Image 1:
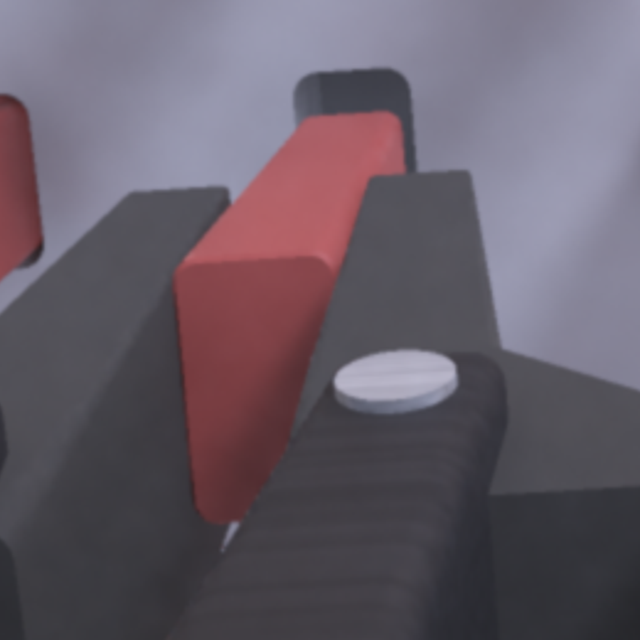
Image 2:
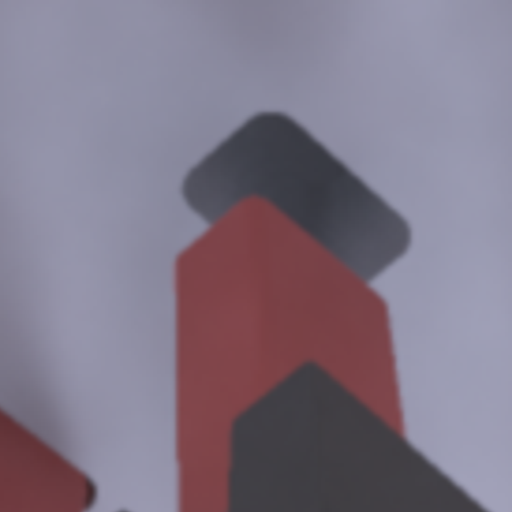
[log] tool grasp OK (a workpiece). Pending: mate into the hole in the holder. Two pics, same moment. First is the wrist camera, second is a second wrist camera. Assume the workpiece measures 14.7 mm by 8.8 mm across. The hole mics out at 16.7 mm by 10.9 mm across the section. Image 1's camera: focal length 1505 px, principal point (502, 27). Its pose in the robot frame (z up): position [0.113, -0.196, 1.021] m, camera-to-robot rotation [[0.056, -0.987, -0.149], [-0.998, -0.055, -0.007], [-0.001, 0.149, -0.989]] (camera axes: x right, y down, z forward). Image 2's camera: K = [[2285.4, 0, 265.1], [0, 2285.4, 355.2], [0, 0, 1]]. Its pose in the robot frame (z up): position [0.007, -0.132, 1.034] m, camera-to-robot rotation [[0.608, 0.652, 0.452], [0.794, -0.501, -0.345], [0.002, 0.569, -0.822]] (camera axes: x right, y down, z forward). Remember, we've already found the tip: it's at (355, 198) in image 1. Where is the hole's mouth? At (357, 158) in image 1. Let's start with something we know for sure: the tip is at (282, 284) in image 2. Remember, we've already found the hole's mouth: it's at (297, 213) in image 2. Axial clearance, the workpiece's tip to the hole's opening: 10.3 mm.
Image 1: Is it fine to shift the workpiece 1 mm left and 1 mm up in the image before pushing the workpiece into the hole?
Not yet. Tilt the workpiece's tail end 3° down in the image, pivoting on its tip. Then make that move, and slide it straight in.
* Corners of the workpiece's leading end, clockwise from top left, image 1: (296, 117), (400, 110), (413, 279), (310, 286)
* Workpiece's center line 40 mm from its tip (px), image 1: (287, 340)
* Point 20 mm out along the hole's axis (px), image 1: (332, 218)
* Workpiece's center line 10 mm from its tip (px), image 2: (288, 368)
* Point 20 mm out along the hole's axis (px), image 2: (301, 364)
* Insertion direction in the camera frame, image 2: [0.00, -0.57, 0.82]
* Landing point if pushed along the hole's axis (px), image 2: (281, 210)
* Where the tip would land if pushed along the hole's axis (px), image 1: (366, 169)
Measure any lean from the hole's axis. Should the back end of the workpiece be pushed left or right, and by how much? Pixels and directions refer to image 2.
Left, 2°
